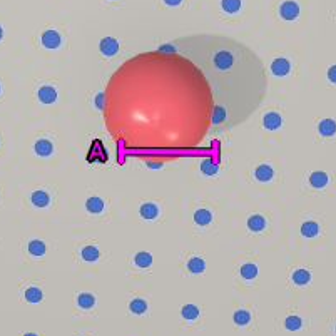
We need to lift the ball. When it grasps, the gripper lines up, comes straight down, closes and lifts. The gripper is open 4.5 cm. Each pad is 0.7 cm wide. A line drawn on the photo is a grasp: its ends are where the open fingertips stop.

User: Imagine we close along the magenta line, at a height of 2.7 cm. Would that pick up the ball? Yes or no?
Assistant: No
